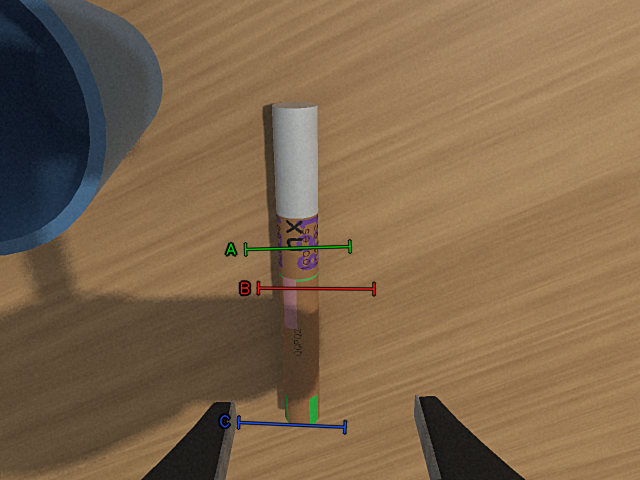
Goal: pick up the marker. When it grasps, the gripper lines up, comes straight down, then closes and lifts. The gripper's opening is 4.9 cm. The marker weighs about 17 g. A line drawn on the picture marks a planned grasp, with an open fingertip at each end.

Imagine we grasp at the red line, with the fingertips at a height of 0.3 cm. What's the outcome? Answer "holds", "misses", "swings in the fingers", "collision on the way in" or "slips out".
holds
